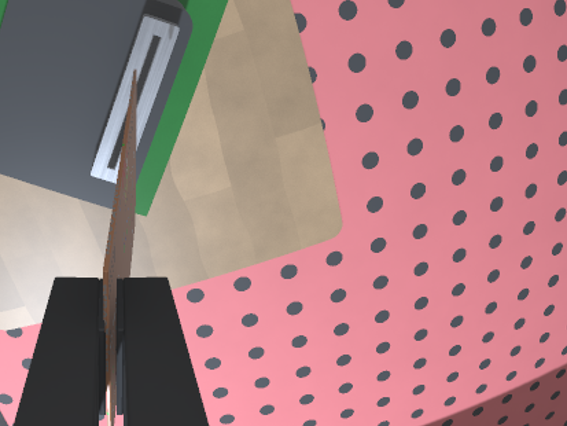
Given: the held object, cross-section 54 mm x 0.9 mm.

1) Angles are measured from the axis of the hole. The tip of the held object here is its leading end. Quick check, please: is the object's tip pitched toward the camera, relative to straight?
Yes

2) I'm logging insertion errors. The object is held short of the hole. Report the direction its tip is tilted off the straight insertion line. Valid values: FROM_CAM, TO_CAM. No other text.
TO_CAM

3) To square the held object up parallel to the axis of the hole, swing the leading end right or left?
Left

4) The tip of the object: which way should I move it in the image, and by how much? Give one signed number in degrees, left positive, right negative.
4°

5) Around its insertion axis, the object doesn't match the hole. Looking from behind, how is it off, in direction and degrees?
Counter-clockwise by 18°

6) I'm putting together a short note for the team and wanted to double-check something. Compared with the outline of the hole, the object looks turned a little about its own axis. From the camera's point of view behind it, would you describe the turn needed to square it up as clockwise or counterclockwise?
Clockwise
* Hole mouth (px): [133, 104]
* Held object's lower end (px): [134, 151]
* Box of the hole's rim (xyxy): [107, 35, 160, 169]
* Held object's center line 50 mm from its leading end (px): [122, 255]
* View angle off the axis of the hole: 16°
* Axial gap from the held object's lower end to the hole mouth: 46.2 mm
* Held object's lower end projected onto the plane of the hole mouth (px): [134, 107]
